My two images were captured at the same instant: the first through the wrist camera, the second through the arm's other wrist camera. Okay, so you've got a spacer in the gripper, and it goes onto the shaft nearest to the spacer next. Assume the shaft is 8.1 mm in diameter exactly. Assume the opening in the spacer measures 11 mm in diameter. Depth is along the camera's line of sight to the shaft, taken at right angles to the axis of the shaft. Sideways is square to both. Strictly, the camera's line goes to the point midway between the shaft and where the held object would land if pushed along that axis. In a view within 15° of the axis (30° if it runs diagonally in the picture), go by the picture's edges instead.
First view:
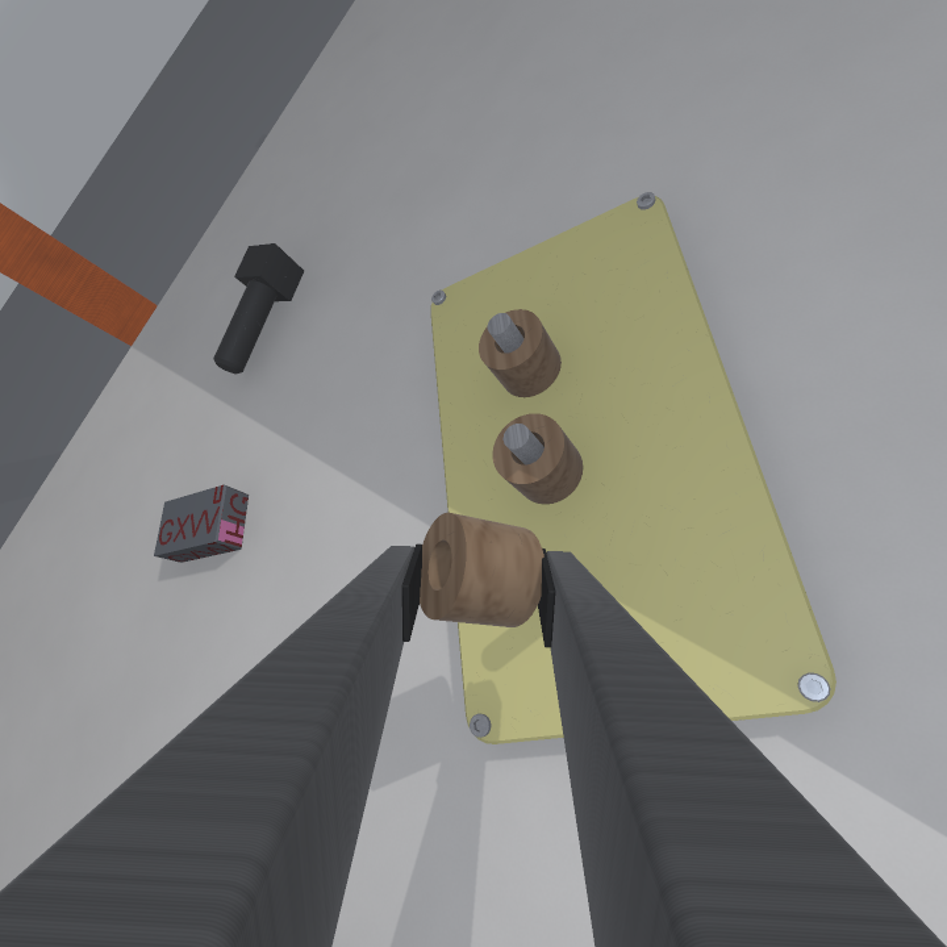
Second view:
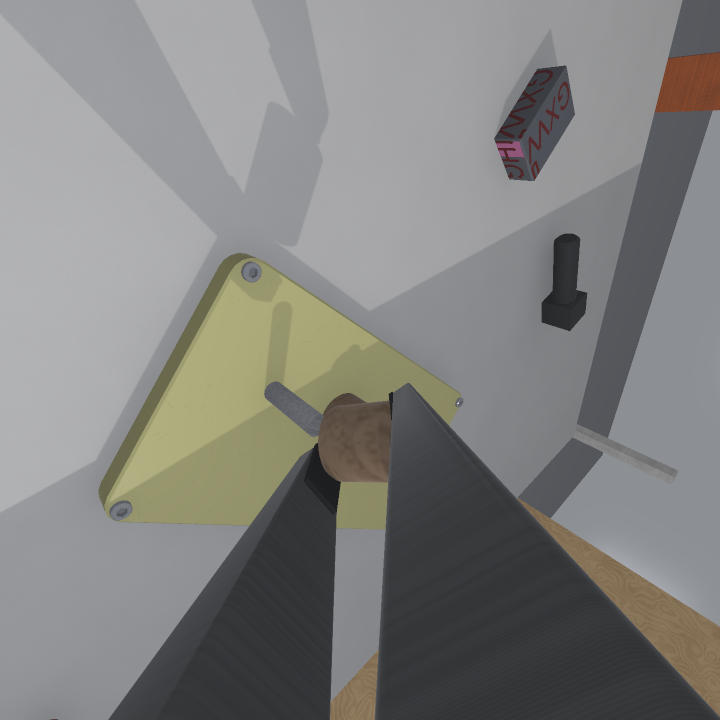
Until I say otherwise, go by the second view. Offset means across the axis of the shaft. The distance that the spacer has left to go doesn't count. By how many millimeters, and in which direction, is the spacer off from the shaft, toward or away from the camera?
2.6 mm toward the camera
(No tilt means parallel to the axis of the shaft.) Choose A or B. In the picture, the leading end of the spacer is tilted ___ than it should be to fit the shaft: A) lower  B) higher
A
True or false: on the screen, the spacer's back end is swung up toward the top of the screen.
True
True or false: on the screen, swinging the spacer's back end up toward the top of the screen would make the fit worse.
True
